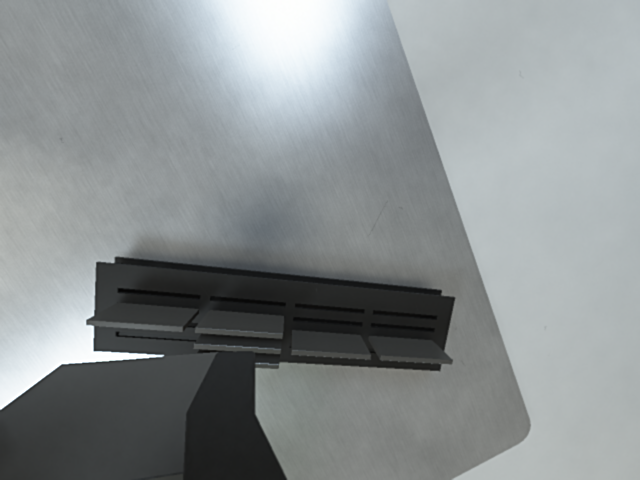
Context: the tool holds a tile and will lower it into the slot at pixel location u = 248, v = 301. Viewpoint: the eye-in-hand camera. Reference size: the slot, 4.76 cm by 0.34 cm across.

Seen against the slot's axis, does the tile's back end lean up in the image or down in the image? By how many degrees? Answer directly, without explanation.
Down, 1 degree
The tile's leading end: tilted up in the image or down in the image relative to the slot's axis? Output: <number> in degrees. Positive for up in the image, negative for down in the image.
1
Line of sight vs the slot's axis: 24 degrees
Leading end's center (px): x=149, y=361
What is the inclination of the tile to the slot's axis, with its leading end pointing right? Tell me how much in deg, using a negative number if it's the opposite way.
-4
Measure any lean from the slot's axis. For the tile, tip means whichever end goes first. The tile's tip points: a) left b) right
a
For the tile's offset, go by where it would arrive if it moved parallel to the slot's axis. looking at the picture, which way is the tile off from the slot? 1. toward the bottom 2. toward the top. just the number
2
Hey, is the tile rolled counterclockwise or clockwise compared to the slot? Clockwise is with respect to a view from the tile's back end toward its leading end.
Counterclockwise
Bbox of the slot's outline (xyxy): [209, 295, 286, 307]
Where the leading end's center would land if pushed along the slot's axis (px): x=219, y=286
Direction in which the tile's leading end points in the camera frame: [-0.17, -0.13, 0.98]
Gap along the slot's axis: 73 mm
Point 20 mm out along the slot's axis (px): x=242, y=315
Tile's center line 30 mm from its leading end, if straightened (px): x=57, y=461
